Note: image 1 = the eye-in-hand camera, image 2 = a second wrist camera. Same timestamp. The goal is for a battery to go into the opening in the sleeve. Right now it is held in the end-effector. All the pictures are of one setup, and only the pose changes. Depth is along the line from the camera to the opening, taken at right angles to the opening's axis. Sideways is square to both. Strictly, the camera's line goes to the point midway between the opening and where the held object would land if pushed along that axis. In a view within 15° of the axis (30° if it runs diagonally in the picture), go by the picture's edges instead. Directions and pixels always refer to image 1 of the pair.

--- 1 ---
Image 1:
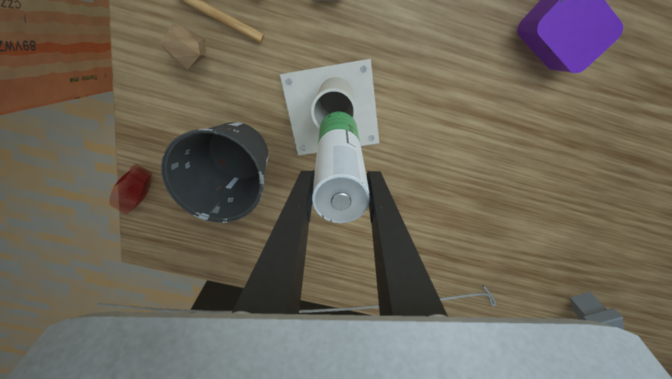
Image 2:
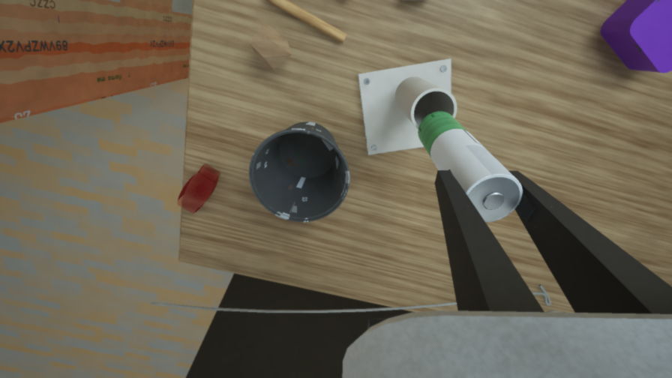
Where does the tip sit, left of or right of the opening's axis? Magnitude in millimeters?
Right, 3 mm

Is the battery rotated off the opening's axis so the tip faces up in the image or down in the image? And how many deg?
Up, 5.9 degrees

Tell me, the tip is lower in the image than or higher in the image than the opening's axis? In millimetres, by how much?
Lower, 10 mm

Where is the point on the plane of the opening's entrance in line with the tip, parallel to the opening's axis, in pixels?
(338, 129)

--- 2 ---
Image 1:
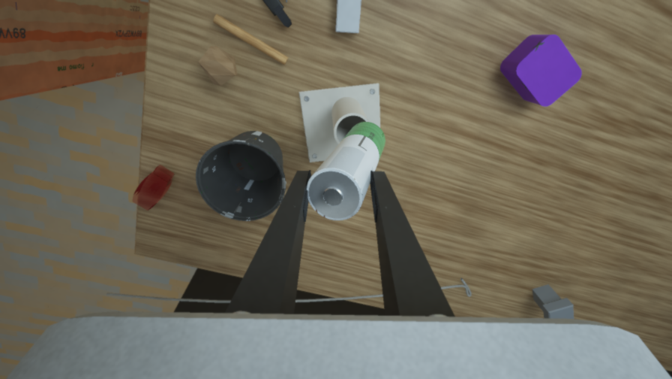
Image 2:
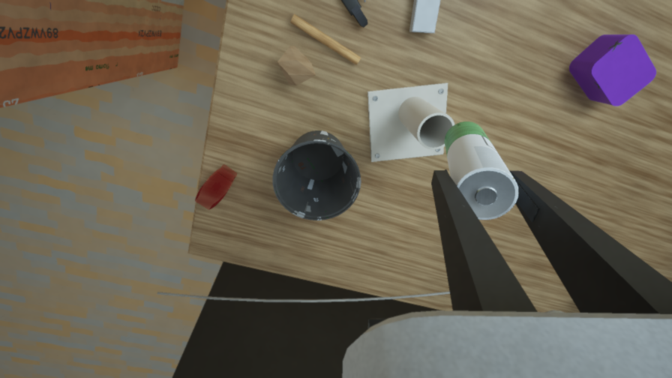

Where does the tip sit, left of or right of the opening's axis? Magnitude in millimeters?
Right, 6 mm

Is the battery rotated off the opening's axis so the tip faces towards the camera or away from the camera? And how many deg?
Away, 7.1 degrees

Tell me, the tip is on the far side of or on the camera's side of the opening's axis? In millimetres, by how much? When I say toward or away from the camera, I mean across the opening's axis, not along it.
Camera's side, 2 mm

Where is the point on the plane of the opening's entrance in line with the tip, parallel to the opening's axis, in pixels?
(360, 125)

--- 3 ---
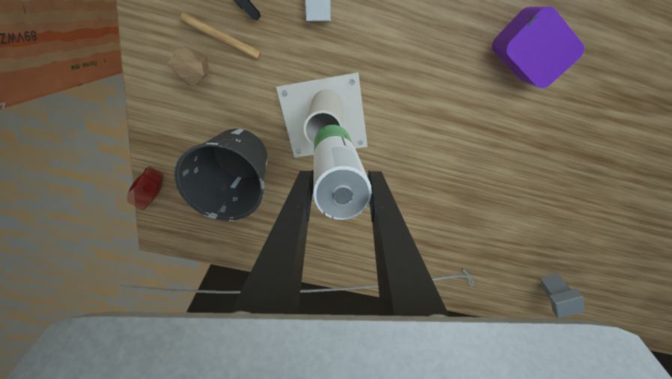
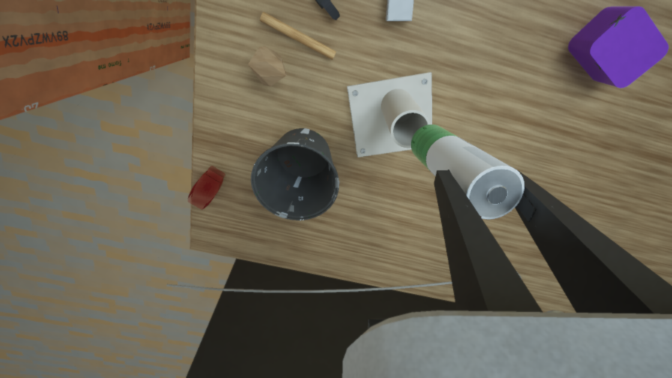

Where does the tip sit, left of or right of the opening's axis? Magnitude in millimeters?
Right, 6 mm

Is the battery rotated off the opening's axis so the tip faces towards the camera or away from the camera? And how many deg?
Away, 7.7 degrees

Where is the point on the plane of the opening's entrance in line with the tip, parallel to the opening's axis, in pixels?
(333, 130)

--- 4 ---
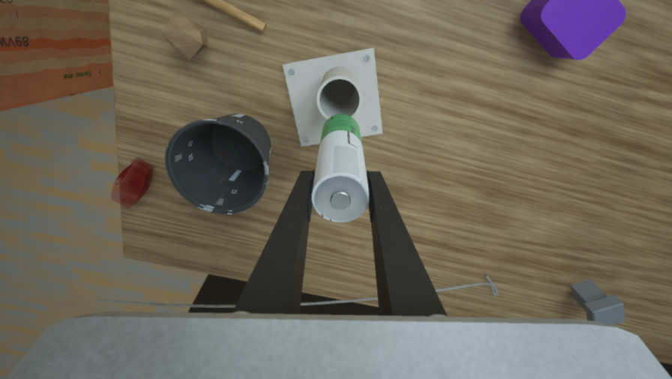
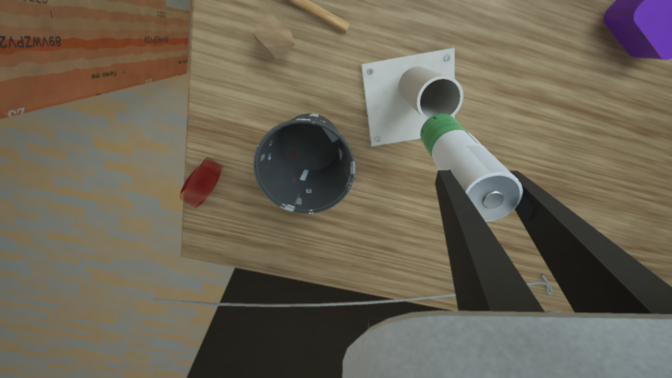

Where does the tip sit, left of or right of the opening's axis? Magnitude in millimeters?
Right, 1 mm

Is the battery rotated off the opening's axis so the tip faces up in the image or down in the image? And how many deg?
Up, 3.8 degrees

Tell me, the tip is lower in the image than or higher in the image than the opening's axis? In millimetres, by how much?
Lower, 17 mm

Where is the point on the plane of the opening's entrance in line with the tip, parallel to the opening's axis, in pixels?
(341, 130)
